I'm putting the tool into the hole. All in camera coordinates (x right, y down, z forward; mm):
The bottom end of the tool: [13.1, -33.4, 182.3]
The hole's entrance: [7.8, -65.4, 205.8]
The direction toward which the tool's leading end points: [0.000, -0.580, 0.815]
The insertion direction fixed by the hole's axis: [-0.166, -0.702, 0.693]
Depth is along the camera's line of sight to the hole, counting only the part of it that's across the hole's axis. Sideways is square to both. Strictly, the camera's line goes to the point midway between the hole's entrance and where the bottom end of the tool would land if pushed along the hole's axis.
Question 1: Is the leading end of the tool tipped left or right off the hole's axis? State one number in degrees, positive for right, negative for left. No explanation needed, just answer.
+5

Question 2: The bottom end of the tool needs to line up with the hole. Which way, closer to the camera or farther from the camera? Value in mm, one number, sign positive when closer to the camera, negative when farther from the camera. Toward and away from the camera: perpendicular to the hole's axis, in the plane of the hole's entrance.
+5

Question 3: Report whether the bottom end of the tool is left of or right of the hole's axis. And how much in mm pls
Left, 3 mm

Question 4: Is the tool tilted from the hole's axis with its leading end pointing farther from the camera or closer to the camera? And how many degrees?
Farther, 13°
